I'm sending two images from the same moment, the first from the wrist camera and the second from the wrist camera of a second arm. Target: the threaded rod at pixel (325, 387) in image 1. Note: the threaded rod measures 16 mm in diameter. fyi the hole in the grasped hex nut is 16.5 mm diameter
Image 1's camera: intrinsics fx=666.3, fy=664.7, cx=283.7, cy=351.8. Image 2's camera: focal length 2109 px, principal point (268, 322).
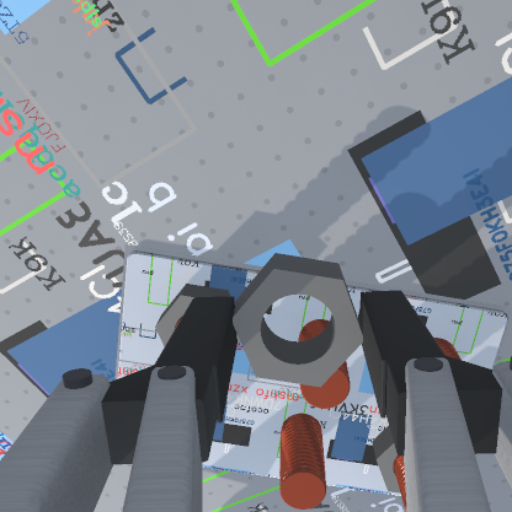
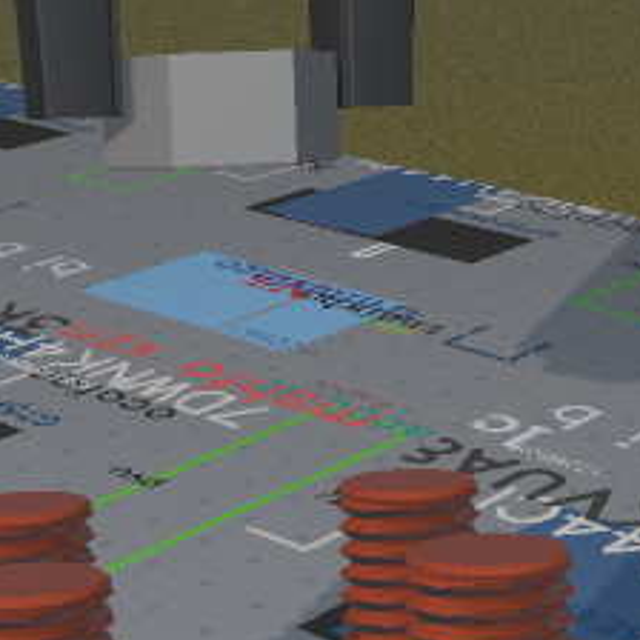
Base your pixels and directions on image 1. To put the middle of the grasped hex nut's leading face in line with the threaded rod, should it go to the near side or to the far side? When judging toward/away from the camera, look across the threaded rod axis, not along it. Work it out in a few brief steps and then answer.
Image 1: leading end at (297, 309), threaded rod at (325, 387)
Image 2: leading end at (224, 165), threaded rod at (407, 479)
Let g be the gap along the axis, d the offset away from image 1's camera, and s the offset to the right in image 1
s ≈ -5.7 mm
In image 1 it looks -19.0 mm out along the axis: 0.44 g + 0.9 d + 0.03 s = -19.0
In image 2 it looks 39.8 mm out along the axis: 0.98 g - 0.16 d + 0.08 s = 39.8
Solving: g = 34.9 mm, d = -38.0 mm
Final answer: far side

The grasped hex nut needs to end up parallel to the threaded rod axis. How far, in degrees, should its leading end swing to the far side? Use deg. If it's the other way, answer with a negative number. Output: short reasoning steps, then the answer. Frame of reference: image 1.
Leading end at (297, 309)
10 mm back along its center line: (297, 324)
If it were straight, that would be at (297, 324)
The difference has a component of 0.0 px to the near side
At about 4.18 px/mm, that's 0.0 / 4.18 = 0.0 mm
Its rear end leans asin(0.0 / 10) = 0° that way
Final answer: 0
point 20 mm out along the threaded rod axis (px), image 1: (328, 418)
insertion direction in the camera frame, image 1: [0.01, -0.39, 0.92]
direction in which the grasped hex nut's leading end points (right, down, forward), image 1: [0.01, -0.39, 0.92]
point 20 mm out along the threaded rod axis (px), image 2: (401, 300)
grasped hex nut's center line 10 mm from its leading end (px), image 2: (220, 84)
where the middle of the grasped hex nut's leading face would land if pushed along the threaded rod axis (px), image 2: (235, 440)
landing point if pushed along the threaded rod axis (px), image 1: (296, 269)

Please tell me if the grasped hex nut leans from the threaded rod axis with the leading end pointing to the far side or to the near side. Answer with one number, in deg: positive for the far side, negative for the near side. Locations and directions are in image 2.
0
